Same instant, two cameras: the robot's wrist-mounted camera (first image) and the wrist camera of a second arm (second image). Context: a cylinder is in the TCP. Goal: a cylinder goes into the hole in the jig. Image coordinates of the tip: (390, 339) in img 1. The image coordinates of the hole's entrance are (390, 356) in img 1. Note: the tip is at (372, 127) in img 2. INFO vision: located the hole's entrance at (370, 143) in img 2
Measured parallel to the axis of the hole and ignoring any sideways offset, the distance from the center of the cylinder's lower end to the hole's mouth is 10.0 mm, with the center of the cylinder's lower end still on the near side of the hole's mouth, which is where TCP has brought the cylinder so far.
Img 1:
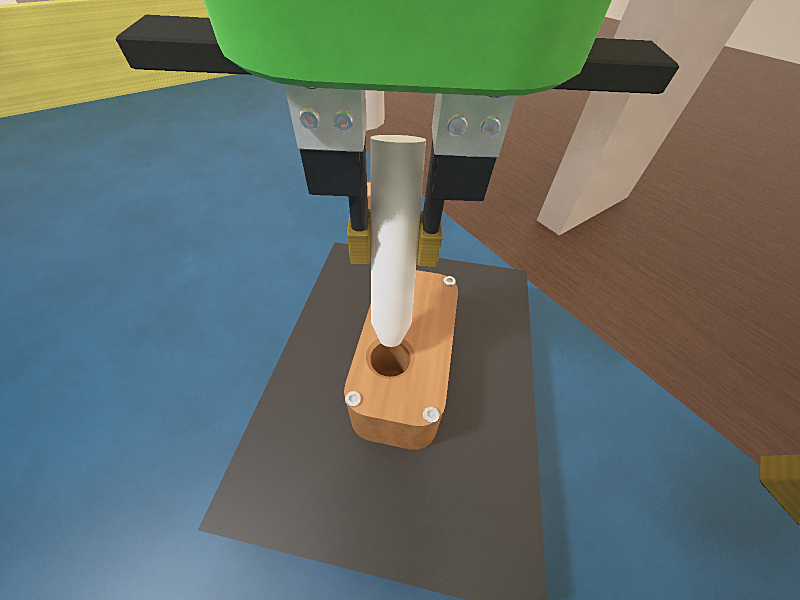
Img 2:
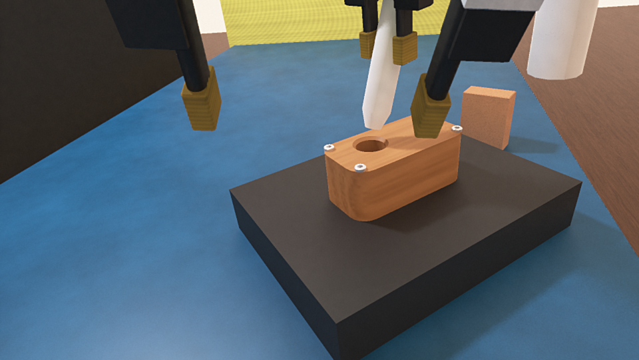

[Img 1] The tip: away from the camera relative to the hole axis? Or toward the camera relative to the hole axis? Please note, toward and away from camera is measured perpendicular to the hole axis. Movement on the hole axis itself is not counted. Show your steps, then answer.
Img 1: tip at (390, 339), hole at (390, 356)
Img 2: tip at (372, 127), hole at (370, 143)
Let g be the gap along the axis, d the offset away from img 1's camera, and s the offset to the right in img 1
s ≈ 0.1 mm
In img 1 it looks 7.4 mm out along the axis: 0.49 g + 0.87 d = 7.4
In img 2 it looks 9.9 mm out along the axis: 0.9 g + 0.33 d - 0.3 s = 9.9
Solving: g = 10.0 mm, d = 2.9 mm
Final answer: Away
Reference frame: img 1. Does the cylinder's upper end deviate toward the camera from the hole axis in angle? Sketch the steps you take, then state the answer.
If it were straight, the cylinder would be seen about 32° from end-on
It's seen about 51° from end-on
Its upper end leans 51 - 32 = 19° away from the camera, so its tip points toward the camera
Final answer: No
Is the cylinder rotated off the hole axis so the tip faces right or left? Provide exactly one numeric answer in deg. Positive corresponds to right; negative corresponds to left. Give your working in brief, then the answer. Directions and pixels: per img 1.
Tip at (390, 339)
50 mm back along its center line: (394, 233)
If it were straight, that would be at (391, 258)
The difference has a component of 3.6 px right
At about 2.86 px/mm, that's 3.6 / 2.86 = 1.3 mm
Its upper end leans asin(1.3 / 50) = 1° that way, so its tip points left
Final answer: -1
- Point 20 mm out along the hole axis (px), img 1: (390, 332)
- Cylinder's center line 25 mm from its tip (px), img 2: (381, 87)
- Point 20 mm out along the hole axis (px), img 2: (369, 114)
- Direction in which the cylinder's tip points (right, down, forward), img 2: [-0.15, 0.93, 0.33]
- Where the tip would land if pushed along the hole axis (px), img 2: (373, 142)
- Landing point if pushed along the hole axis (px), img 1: (390, 350)
